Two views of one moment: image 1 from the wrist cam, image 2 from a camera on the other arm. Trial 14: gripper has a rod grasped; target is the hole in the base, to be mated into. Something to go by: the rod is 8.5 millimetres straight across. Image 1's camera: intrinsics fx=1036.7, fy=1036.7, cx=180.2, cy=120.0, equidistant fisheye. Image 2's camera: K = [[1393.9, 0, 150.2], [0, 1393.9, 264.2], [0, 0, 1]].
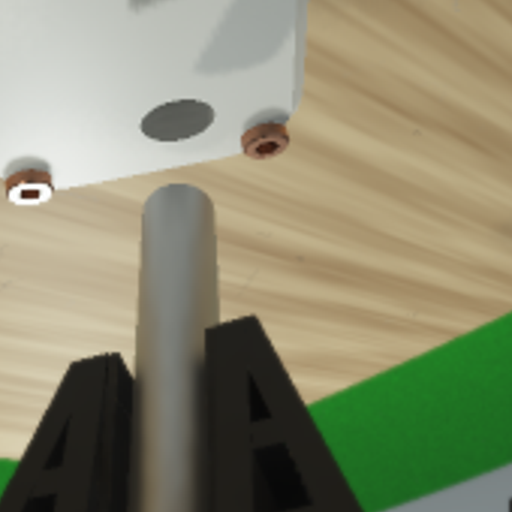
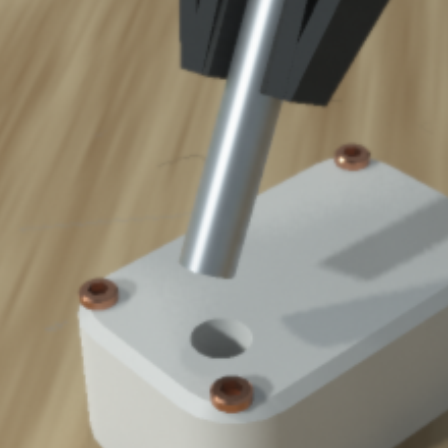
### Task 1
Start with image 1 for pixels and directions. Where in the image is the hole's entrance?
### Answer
(177, 121)
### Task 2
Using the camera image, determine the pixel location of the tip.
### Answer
(178, 213)
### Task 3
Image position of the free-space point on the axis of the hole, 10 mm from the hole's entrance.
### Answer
(193, 191)
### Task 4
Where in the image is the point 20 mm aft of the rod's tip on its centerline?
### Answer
(178, 325)
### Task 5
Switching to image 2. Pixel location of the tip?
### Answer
(206, 269)
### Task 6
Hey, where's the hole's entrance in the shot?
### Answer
(221, 338)
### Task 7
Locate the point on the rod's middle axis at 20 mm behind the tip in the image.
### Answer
(242, 136)
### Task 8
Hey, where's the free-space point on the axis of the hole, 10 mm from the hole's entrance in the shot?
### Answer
(219, 285)
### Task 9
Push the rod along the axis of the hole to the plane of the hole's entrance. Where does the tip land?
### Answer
(208, 332)
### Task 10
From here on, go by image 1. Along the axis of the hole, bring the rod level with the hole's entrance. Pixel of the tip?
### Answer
(160, 126)
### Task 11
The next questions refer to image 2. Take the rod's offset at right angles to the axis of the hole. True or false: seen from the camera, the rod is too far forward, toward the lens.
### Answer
False
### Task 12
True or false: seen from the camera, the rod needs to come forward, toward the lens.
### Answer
True
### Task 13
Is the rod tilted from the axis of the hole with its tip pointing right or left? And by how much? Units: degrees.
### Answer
17° left
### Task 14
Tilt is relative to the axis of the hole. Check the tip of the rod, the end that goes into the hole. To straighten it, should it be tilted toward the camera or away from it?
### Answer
Away from it
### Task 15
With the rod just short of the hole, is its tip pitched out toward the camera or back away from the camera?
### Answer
Out toward the camera
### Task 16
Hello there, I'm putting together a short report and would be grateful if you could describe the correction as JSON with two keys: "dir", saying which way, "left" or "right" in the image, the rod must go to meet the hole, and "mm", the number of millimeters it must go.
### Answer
{"dir": "right", "mm": 1.8}
